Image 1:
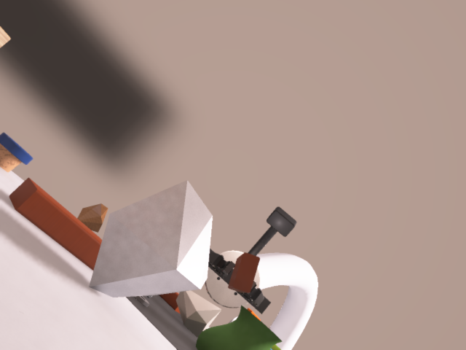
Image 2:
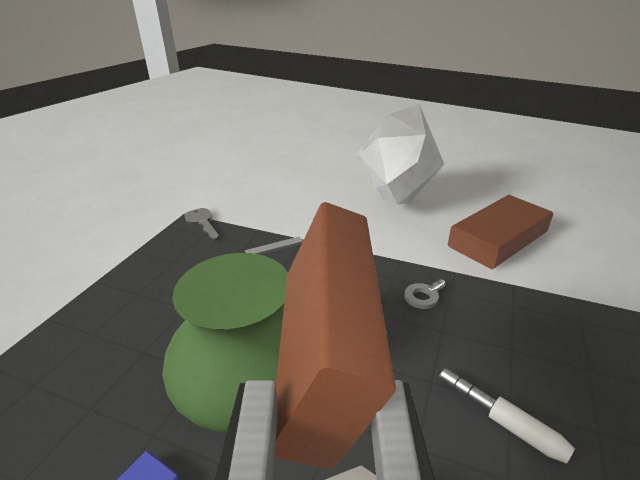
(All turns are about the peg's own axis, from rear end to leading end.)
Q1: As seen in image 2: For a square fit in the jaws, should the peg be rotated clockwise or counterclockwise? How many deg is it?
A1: counterclockwise, 23°
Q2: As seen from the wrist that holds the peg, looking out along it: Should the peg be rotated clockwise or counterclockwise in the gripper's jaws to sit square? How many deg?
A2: counterclockwise, 23°
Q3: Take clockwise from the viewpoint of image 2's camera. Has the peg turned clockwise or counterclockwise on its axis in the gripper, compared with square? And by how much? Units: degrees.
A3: clockwise, 23°
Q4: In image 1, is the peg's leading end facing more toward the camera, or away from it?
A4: toward
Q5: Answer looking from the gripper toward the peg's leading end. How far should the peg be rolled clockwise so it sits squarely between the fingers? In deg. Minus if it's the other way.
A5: -23
